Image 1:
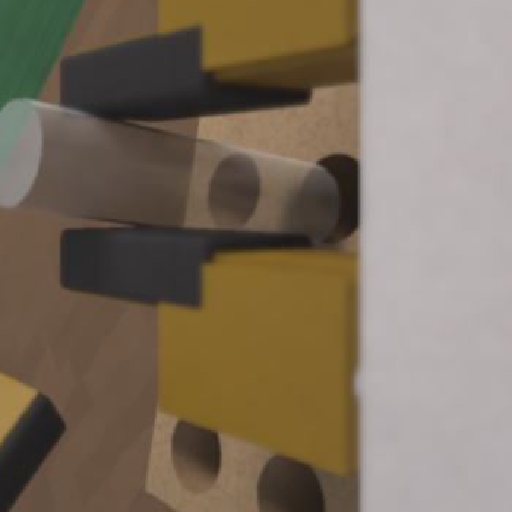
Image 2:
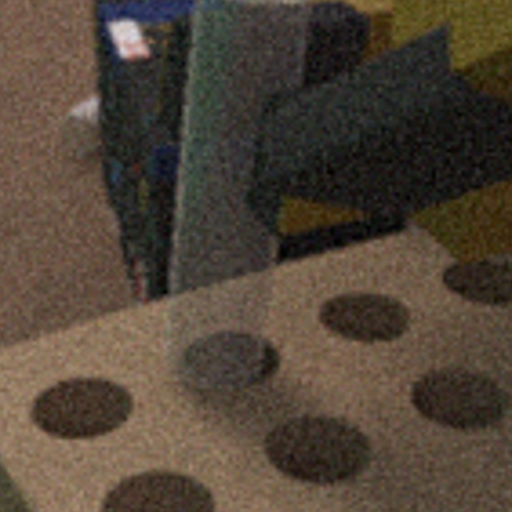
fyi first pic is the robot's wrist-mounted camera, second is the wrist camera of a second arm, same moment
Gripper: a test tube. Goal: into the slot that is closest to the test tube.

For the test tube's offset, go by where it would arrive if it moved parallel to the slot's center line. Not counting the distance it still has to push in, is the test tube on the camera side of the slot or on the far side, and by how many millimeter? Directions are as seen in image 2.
On the camera side, 3.4 mm.

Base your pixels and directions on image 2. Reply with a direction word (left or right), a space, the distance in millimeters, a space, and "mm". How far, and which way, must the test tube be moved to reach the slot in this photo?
right 2.8 mm

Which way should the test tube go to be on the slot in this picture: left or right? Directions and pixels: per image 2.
right

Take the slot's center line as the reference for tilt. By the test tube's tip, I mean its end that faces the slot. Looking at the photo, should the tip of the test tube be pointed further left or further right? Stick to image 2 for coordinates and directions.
It should be pointed further right.

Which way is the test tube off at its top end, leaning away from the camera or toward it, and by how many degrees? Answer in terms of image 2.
Away from the camera, 2°

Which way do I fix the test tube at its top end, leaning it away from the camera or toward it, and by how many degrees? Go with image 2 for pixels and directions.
Toward the camera, 2°

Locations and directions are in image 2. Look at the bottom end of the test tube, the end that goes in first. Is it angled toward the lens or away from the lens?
toward
